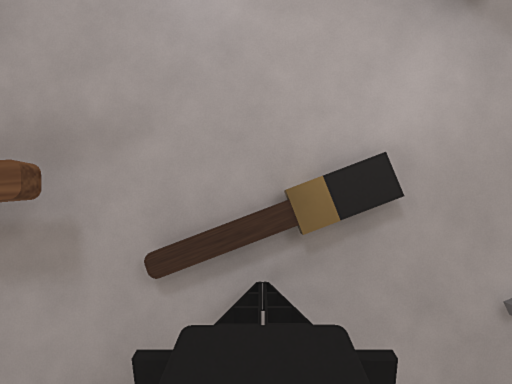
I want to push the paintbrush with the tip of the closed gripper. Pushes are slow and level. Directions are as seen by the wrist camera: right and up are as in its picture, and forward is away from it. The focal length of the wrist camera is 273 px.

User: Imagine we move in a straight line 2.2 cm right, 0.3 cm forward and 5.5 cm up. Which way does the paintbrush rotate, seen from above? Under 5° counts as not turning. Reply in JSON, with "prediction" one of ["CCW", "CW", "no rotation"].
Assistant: {"prediction": "no rotation"}

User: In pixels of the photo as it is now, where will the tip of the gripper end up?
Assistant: (294, 202)
